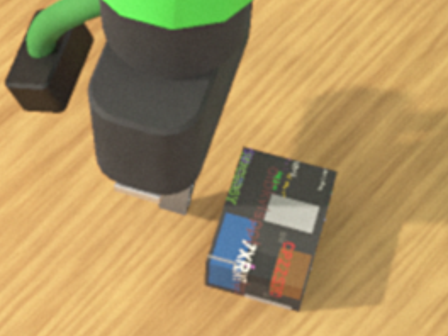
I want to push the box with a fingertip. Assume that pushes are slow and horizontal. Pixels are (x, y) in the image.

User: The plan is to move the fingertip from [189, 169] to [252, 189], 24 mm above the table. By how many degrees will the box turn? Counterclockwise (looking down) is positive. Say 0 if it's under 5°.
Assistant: -13
